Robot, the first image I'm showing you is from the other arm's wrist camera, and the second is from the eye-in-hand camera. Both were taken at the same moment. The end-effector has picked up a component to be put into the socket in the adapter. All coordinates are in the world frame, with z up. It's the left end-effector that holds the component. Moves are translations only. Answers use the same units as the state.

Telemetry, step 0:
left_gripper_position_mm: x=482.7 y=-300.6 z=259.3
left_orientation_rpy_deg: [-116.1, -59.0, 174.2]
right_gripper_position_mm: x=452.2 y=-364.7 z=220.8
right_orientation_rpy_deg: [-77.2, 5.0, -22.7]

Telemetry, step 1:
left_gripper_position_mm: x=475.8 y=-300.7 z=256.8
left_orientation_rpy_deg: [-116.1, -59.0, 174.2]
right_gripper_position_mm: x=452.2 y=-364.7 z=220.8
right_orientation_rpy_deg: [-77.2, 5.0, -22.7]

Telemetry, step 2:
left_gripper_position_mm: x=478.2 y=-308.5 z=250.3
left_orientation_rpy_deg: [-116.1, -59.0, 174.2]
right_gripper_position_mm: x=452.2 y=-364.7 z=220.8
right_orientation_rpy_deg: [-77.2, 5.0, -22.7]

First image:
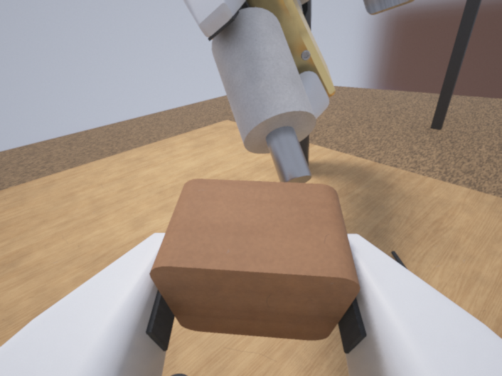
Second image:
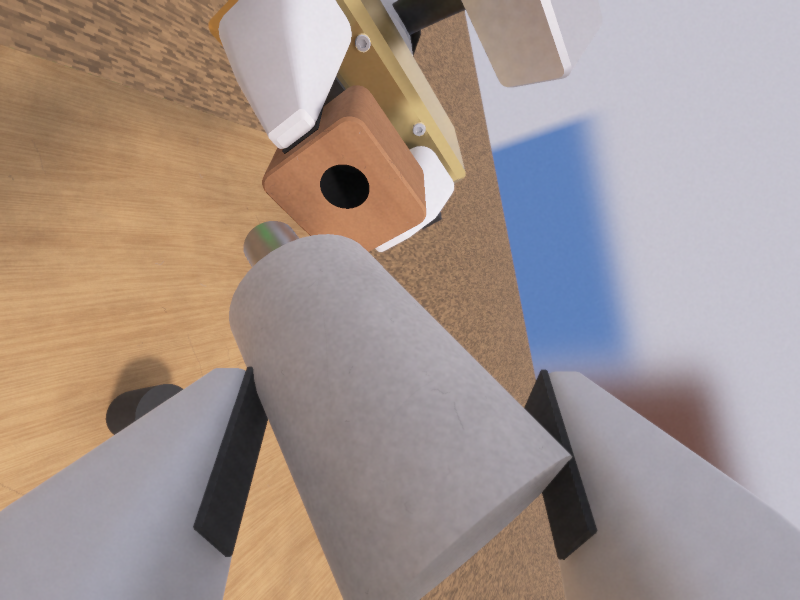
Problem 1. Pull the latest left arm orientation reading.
[-116.1, -59.0, 174.2]
